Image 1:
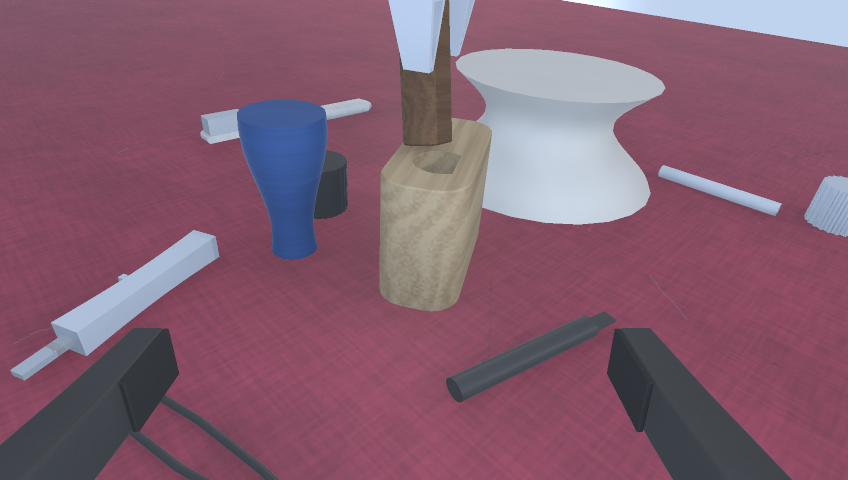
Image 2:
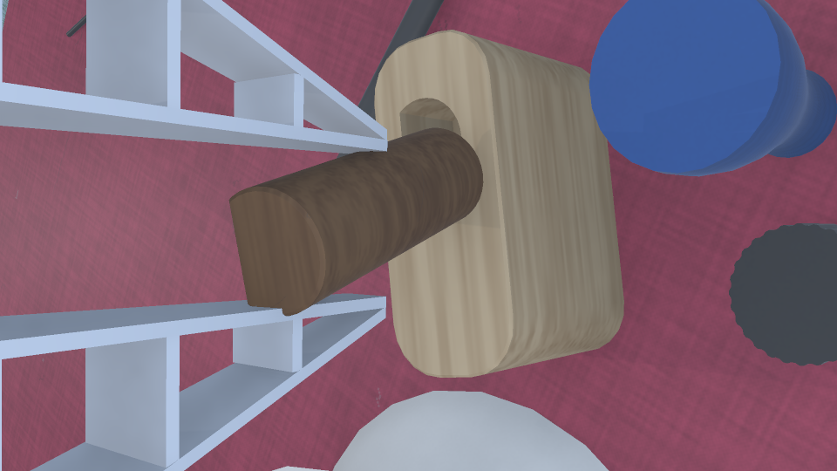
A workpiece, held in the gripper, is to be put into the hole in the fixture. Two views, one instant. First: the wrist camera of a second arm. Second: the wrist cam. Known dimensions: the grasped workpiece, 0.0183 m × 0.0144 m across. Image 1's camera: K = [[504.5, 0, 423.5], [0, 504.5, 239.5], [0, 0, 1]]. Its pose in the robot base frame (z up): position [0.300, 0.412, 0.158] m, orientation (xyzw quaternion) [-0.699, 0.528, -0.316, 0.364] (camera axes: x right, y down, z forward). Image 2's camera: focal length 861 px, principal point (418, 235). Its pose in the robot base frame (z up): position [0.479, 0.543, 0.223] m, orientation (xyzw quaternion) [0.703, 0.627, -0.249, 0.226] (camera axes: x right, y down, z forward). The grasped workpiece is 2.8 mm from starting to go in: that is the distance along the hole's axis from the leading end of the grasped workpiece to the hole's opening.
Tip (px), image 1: (430, 143)
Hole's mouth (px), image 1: (441, 162)
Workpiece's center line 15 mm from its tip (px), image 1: (429, 97)
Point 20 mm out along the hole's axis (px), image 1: (446, 101)
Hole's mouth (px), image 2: (423, 145)
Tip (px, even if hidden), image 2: (439, 175)
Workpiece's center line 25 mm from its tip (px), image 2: (373, 205)
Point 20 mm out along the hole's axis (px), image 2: (352, 136)
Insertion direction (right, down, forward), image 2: [0.63, -0.01, 0.77]
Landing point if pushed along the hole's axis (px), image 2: (448, 176)
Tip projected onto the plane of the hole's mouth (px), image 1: (429, 151)

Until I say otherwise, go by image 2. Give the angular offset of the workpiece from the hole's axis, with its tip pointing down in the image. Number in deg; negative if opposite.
-13

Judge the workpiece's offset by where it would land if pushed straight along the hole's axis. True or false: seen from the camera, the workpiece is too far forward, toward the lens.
True

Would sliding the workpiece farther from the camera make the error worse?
No

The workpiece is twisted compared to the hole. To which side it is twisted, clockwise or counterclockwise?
Clockwise

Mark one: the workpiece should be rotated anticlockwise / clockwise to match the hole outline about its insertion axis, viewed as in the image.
anticlockwise

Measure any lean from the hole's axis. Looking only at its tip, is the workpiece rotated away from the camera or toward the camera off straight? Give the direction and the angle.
Away from the camera, 13°

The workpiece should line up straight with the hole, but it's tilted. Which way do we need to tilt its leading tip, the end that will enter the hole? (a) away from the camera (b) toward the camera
b

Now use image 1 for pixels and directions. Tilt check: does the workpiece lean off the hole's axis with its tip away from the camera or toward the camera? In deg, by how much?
17° toward

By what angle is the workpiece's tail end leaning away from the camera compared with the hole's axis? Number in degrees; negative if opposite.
17
